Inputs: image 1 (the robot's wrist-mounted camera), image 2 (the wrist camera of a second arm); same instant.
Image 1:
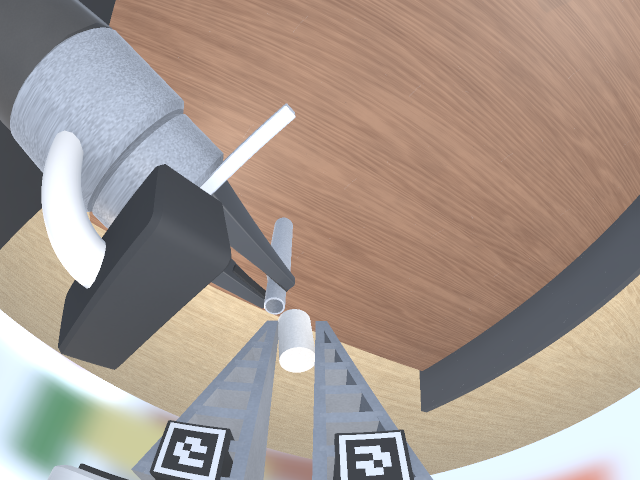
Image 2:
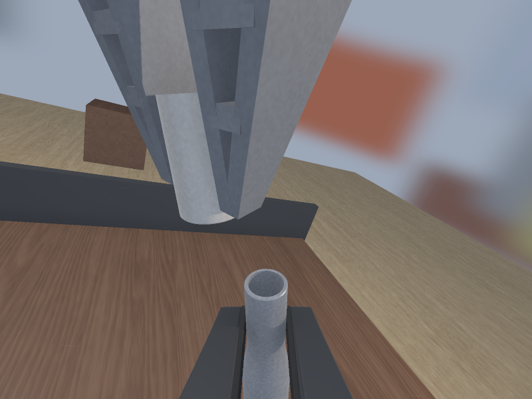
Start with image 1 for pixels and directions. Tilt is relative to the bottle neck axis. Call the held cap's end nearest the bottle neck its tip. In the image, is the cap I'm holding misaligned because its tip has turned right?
No
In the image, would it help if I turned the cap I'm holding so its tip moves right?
Yes
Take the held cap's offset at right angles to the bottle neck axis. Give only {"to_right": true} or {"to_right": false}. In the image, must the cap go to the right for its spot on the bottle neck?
{"to_right": false}
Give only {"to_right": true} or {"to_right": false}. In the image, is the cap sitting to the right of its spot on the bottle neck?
{"to_right": true}
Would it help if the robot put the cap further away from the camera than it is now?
Yes
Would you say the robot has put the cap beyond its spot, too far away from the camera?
No
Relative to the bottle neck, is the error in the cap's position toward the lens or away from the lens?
Toward the lens
